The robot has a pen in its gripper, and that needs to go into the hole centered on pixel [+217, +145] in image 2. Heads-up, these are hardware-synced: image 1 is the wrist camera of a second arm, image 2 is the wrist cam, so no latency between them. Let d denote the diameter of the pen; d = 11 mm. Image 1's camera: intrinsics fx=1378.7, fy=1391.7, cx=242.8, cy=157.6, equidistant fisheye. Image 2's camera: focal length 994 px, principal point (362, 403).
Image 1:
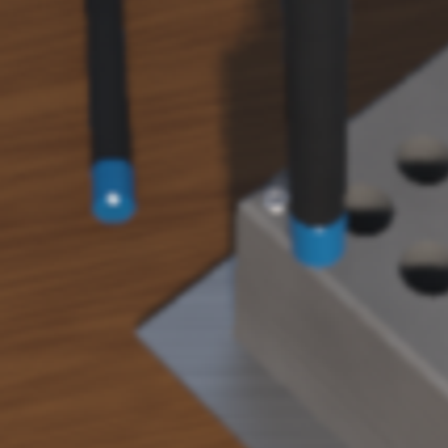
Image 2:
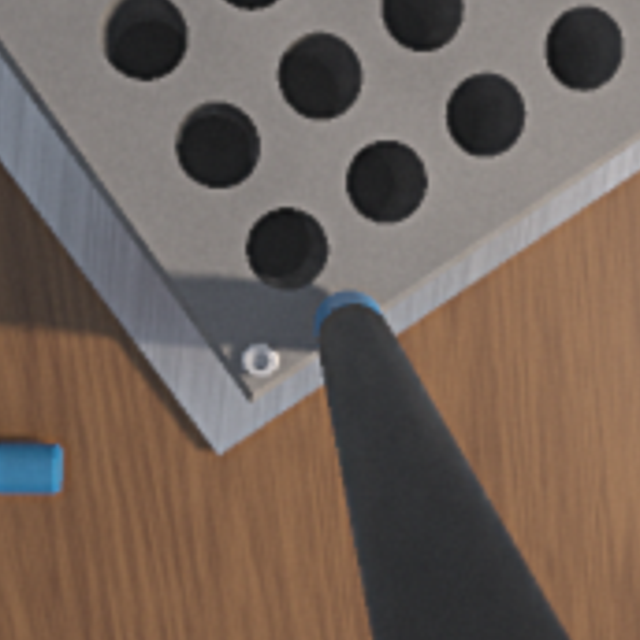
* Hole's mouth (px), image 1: (425, 160)
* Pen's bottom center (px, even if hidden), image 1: (317, 247)
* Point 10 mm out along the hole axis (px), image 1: (431, 131)
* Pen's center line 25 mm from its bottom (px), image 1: (317, 166)
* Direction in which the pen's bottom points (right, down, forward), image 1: [0.05, 0.64, 0.76]
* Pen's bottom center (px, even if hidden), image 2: (348, 323)
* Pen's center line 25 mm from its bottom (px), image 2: (361, 358)
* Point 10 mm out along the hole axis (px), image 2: (218, 142)
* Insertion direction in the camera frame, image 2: [-0.16, -0.20, 0.97]
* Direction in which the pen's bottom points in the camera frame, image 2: [-0.08, -0.27, 0.96]
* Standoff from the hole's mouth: 3 mm
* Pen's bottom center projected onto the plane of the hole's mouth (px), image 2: (345, 321)
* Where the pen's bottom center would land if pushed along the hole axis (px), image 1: (317, 255)

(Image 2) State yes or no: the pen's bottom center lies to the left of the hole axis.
No

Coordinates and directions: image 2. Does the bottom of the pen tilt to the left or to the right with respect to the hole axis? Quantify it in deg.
4° right

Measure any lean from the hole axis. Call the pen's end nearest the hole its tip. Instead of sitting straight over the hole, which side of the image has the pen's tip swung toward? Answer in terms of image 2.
Right

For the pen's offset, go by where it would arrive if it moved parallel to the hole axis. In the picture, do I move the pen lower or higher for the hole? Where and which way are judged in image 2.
Move it higher in the picture.

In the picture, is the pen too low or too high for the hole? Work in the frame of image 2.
It's too low in the picture.

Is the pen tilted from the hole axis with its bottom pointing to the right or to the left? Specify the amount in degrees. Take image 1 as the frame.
5° right

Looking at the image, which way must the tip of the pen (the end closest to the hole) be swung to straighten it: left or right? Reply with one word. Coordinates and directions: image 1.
left

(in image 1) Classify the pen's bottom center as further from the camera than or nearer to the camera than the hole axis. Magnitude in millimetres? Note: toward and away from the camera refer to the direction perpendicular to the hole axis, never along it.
28 mm nearer

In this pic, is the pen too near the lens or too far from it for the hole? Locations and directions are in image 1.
Too near
